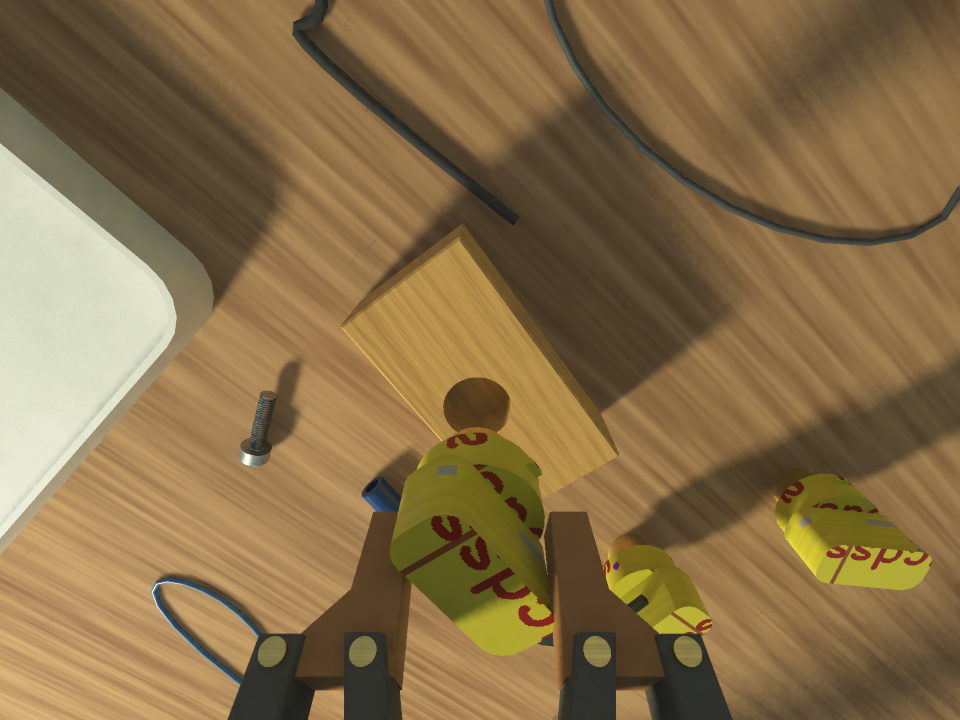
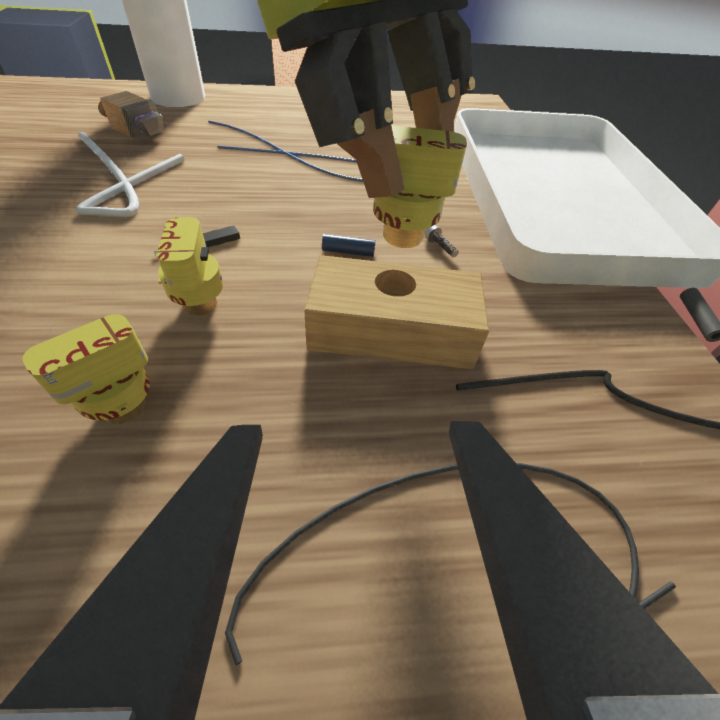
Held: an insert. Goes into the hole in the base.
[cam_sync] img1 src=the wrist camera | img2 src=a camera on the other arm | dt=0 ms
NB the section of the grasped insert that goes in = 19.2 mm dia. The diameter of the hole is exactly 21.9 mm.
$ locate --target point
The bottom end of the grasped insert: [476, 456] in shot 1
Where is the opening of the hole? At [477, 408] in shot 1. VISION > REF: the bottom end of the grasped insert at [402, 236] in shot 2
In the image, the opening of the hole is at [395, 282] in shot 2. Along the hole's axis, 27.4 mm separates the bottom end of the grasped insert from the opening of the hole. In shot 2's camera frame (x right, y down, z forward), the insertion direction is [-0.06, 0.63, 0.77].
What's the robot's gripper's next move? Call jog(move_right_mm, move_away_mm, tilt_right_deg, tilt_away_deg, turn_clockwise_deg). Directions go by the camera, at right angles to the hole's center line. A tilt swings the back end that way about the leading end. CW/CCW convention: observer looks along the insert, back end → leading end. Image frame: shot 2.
jog(0.0, 0.0, 0, 0, 0)
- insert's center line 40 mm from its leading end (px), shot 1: [475, 572]
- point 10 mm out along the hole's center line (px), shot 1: [477, 424]
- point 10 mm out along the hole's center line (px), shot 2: [398, 267]
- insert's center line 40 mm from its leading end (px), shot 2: [417, 148]
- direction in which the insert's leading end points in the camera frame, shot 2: [-0.06, 0.63, 0.77]
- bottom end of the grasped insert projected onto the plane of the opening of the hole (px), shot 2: [395, 282]
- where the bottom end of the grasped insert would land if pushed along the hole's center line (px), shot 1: [477, 408]
